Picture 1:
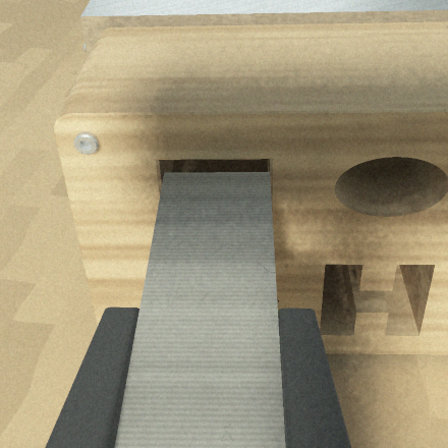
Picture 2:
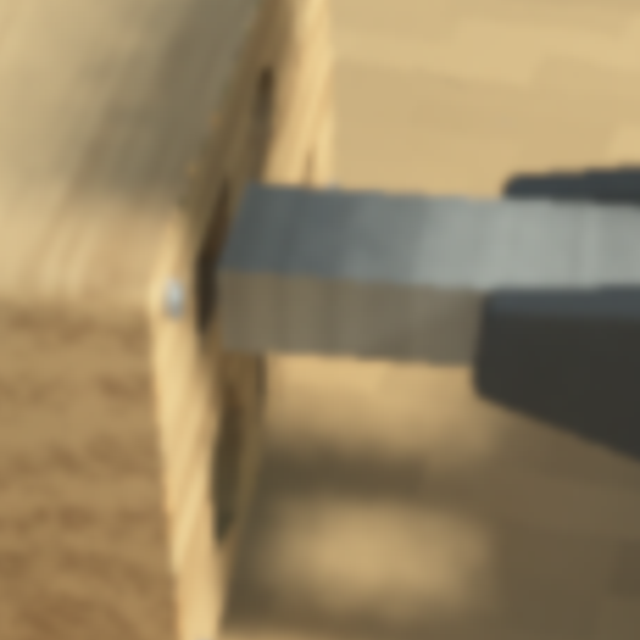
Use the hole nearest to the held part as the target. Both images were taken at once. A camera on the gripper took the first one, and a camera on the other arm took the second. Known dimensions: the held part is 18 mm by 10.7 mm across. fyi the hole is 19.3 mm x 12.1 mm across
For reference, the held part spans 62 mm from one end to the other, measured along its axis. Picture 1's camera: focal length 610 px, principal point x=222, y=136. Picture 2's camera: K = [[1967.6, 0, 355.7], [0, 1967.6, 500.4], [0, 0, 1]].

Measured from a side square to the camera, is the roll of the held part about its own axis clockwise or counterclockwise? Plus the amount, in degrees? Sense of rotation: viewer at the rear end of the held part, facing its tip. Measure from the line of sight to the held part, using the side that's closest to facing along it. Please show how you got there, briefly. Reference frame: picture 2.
Across its tip, its midline runs from x=232, y=224 to x=236, y=303
Square to the camera, that would run from x=237, y=216 to x=231, y=312
So it's rolled about 35° counterclockwise
Answer: counterclockwise, 35 degrees

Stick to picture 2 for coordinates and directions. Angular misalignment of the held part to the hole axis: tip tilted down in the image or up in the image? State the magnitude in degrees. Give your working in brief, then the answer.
Tip at x=234, y=264
30 mm back along its center line: x=499, y=283
If it were straight, that would be at x=499, y=283
The difference has a component of 0.5 px up in the image
At about 9.05 px/mm, that's 0.5 / 9.05 = 0.1 mm
Its rear end leans asin(0.1 / 30) = 0° that way
Answer: 0 degrees

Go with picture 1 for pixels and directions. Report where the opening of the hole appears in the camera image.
x=215, y=188

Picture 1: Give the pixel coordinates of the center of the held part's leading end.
x=218, y=196

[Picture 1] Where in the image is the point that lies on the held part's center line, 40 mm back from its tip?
x=206, y=407

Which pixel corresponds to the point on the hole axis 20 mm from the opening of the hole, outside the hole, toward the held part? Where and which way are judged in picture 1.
x=209, y=271

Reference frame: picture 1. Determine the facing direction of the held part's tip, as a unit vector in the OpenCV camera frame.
[0.03, -0.55, 0.83]

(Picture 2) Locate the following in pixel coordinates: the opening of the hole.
x=213, y=266

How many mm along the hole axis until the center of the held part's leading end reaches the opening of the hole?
2.4 mm

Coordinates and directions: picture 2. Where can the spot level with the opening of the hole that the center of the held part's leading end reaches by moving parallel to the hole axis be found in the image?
x=214, y=263

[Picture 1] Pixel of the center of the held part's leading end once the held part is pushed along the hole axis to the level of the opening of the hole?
x=218, y=188

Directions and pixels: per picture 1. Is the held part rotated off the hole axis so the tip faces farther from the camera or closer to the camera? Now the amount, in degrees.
0 degrees
